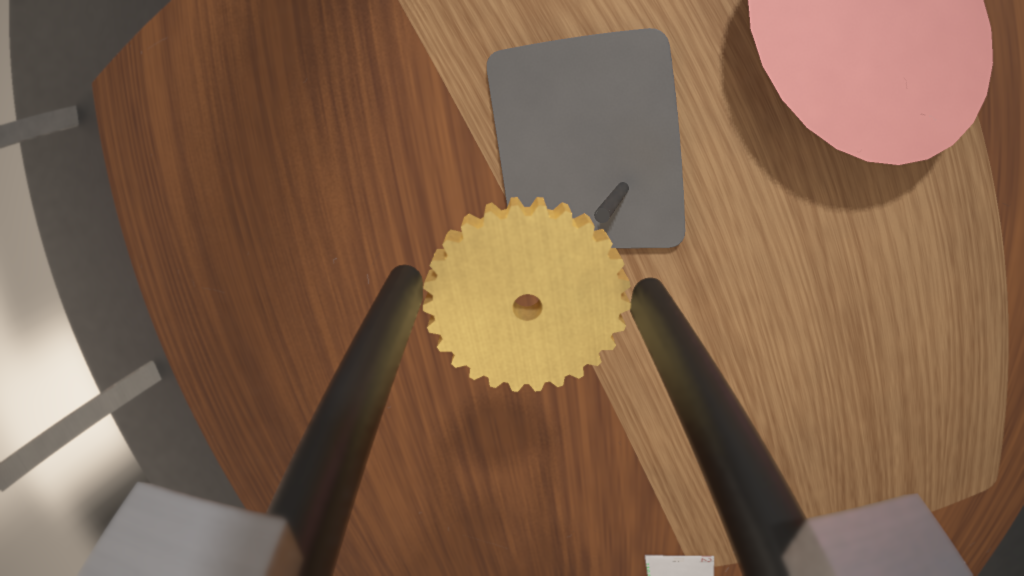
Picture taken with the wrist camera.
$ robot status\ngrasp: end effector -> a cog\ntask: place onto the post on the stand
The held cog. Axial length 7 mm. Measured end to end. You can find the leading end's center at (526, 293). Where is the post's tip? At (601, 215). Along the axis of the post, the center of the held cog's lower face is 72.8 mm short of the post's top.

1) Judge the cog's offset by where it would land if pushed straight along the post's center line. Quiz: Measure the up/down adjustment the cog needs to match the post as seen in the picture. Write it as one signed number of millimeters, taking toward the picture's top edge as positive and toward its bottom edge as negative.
+1.1 mm
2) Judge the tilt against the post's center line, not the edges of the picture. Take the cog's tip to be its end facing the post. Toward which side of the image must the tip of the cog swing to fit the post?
Right
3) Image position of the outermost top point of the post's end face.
(602, 207)
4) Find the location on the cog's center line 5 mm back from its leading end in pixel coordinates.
(527, 303)
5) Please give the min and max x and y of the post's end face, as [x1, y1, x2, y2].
[594, 207, 609, 223]
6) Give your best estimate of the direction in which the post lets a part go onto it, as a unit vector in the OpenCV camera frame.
[0.36, -0.38, 0.85]
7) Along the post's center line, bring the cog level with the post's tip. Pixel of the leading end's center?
(591, 217)
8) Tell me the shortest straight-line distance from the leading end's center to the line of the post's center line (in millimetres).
4.0 mm
